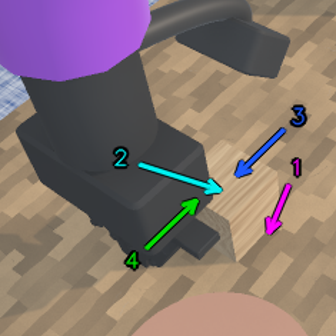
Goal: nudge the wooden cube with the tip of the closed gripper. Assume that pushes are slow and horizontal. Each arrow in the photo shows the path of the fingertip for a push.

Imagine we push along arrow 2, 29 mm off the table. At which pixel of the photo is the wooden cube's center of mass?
(228, 201)

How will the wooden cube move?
It slides along with almost no turn.
